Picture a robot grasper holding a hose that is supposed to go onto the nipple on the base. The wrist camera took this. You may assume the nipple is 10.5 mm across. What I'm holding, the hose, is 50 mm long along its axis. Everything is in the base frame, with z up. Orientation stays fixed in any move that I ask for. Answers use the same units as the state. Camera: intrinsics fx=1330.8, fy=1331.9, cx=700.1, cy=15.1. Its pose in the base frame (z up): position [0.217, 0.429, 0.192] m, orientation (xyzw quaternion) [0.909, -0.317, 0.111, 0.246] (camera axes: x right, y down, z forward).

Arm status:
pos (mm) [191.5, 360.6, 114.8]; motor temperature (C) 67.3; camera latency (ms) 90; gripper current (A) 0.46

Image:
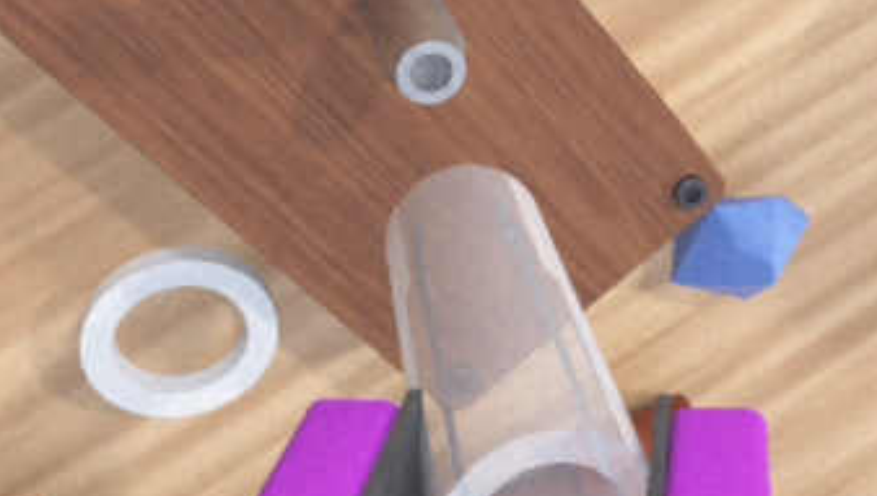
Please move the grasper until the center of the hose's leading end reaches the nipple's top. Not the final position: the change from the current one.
[5.0, 3.7, -26.9]
